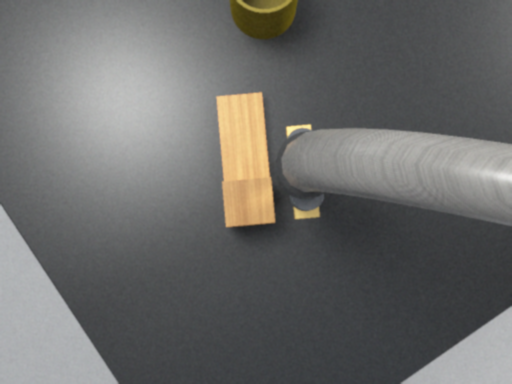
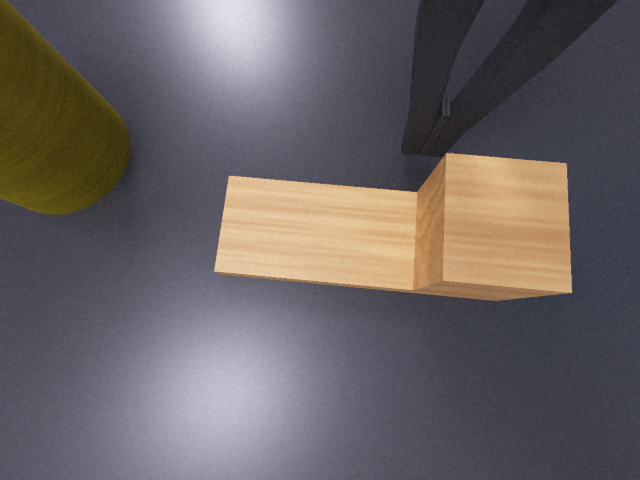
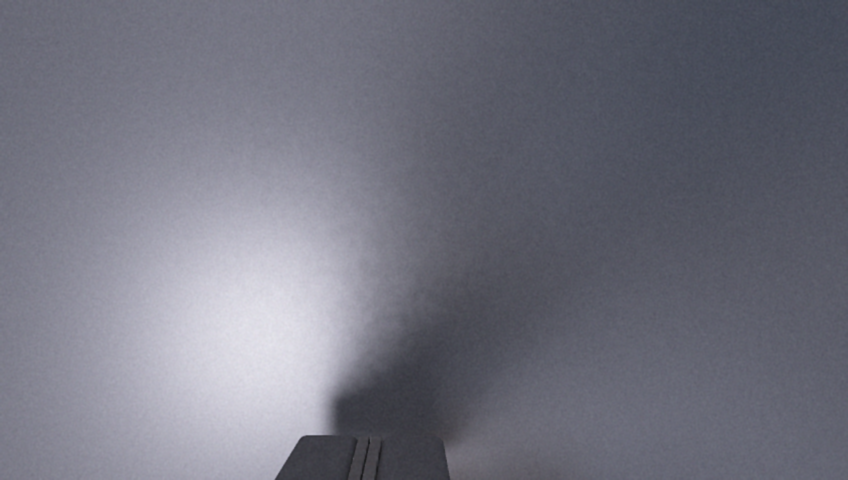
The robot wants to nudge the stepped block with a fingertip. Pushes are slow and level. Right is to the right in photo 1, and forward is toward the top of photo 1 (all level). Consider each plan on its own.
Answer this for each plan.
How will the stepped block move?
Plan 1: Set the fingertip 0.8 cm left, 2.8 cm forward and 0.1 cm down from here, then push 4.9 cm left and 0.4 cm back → It slides, and turns counterclockwise by about 25° (seen from above).
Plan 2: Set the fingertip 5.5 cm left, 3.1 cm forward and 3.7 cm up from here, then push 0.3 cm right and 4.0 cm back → It slides along with almost no turn.
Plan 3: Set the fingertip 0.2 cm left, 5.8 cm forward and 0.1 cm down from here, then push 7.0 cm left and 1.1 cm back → It slides, and turns counterclockwise by about 35° (seen from above).
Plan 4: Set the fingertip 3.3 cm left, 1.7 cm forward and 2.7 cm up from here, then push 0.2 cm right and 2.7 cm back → It slides, and turns clockwise by about 20° (seen from above).
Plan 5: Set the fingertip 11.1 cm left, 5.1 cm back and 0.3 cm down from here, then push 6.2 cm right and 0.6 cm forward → It slides, and turns counterclockwise by about 20° (seen from above).
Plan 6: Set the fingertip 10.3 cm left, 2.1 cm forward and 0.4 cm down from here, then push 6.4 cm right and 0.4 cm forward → It slides, and turns clockwise by about 40° (seen from above).
